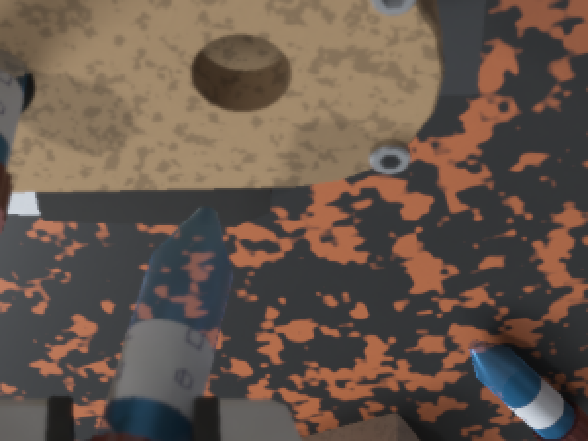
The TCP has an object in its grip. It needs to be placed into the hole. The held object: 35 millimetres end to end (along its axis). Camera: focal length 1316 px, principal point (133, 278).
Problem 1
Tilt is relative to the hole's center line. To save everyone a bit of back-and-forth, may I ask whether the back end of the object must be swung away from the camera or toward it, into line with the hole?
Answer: Toward
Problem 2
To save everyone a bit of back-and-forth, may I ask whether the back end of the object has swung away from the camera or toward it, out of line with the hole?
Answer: Away
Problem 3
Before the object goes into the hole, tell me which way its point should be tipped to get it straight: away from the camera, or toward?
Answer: Away
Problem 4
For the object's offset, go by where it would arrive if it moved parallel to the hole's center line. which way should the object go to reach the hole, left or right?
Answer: right
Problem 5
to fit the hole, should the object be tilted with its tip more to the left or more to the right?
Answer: left
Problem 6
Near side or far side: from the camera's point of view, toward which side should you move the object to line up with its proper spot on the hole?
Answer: Near side
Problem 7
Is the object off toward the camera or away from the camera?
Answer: away from the camera
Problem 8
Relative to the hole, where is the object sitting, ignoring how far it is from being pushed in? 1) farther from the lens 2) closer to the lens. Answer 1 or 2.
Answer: 1
